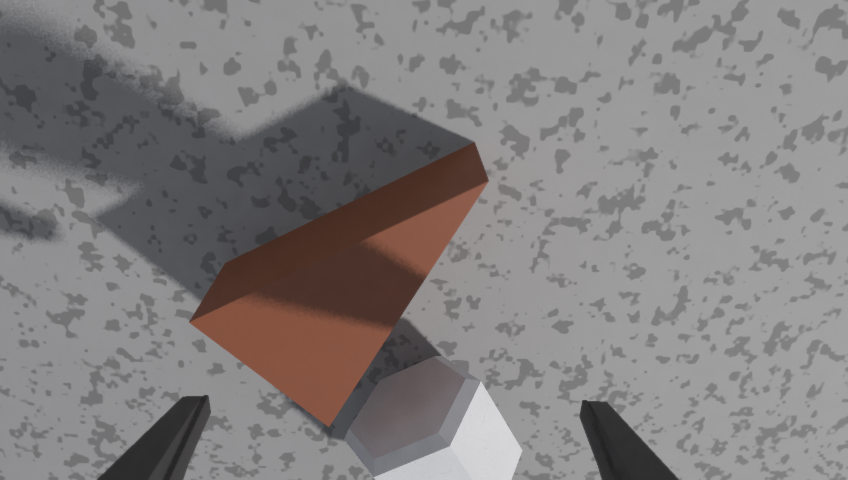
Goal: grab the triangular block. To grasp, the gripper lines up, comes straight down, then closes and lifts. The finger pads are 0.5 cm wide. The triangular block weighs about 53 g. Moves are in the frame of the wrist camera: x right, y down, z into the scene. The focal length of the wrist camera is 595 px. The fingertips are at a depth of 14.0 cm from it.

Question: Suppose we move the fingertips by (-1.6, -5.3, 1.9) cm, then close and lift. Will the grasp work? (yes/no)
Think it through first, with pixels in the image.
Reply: Open fingertips: (176, 182) and (502, 190)
Their height above the table: 0.7 cm
Way in: clear.
The fingers overlap it by 2.5 cm from their tips.
Width at the pads: 2.4 cm
Once gripped, the pads press on it about 15° from head-on.
Weight: about 53 g
Center of mass: (337, 286), 3.4 cm horizontally from the middle of where it's gripped
The pads can hold that.
Answer: yes

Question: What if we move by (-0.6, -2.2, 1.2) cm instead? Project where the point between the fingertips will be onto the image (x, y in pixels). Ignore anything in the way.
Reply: (377, 305)

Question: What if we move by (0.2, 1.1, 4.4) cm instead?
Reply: (409, 402)

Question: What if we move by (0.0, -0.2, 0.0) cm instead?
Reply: (397, 397)

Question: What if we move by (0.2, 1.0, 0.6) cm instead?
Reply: (405, 441)

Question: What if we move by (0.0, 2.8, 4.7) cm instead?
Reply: (404, 452)

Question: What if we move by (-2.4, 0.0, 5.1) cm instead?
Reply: (328, 361)
